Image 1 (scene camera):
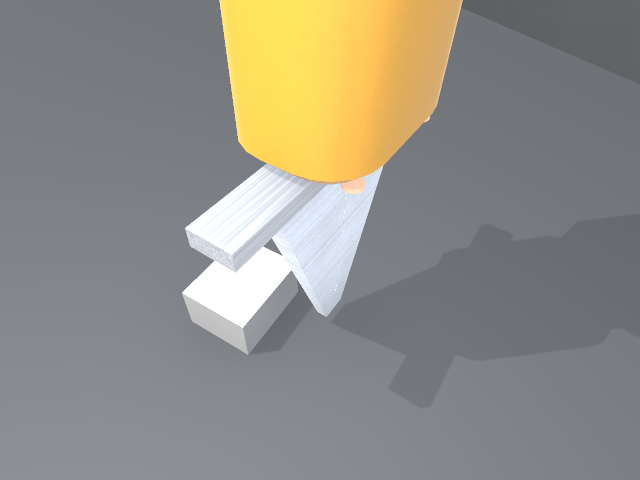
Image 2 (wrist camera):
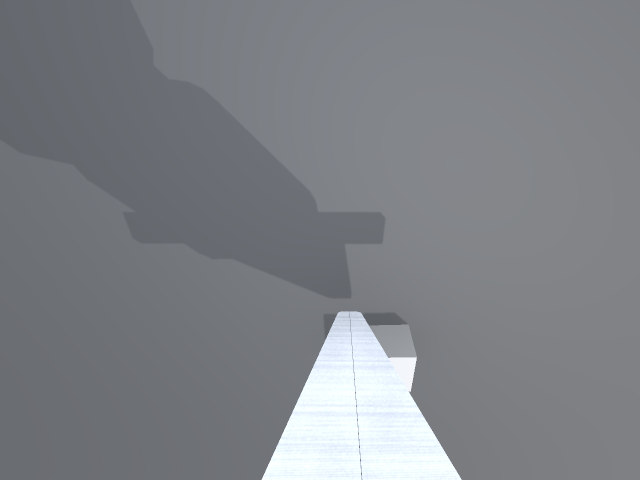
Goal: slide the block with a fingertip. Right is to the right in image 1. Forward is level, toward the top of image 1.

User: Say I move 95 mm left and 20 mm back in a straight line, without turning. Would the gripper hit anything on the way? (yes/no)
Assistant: yes
